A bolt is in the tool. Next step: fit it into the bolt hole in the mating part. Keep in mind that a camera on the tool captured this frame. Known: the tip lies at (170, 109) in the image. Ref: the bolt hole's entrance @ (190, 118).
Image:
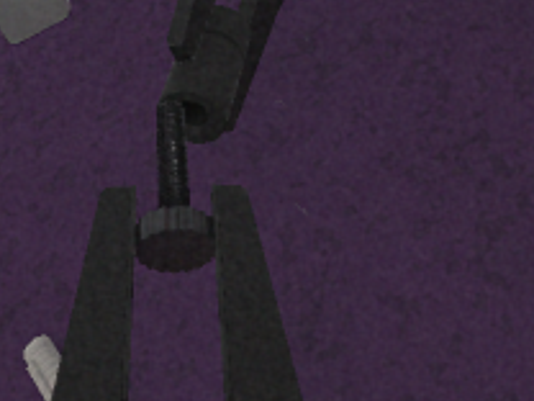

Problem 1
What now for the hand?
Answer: Tilt the bolt's tail end 18° to the left and 2° toward the viewer, pivoting on its tip. Shift the bolt 4.6 mm to the right and 3.5 mm away from the viewer. Then guide it straight in.
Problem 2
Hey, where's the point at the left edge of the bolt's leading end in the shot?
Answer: (156, 108)
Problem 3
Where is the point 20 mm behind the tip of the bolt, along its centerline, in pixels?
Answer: (173, 195)
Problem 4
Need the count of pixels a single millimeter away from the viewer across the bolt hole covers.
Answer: 3.4
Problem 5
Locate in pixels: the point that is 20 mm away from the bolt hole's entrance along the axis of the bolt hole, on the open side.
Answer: (166, 192)
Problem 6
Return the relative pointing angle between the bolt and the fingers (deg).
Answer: 7
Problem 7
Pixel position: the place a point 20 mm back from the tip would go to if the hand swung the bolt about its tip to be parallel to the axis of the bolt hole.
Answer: (142, 185)
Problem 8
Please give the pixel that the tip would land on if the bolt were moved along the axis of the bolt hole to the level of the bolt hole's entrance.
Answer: (174, 99)
